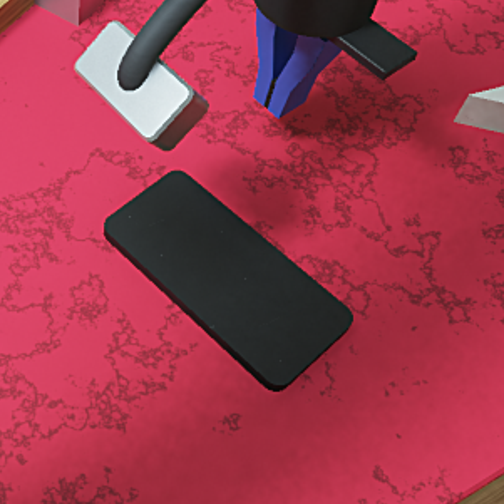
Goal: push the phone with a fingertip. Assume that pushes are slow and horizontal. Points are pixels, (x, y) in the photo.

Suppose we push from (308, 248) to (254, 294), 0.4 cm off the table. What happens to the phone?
It slides, and turns clockwise by about 25° (seen from above).
